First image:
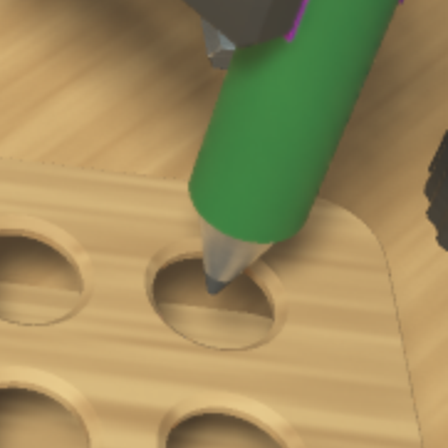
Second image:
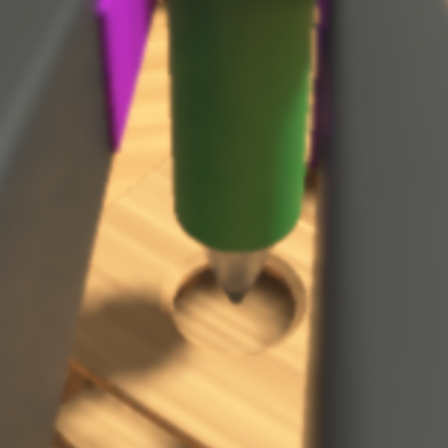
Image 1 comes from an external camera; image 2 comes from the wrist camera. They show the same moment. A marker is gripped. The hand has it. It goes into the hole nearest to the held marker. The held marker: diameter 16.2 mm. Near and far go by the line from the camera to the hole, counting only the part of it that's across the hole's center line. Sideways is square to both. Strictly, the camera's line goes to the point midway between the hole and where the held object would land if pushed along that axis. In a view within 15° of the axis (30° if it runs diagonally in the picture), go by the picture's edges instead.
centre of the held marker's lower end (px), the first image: (212, 290)
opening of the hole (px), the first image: (216, 293)
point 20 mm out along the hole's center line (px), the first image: (252, 201)
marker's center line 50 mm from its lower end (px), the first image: (307, 43)
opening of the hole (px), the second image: (233, 298)
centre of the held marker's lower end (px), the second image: (235, 300)
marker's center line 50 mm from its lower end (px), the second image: (240, 27)
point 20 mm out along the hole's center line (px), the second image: (233, 206)
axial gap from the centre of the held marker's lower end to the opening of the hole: 0 mm
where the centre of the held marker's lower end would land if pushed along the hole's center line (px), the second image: (235, 301)
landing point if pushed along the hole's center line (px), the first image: (212, 291)
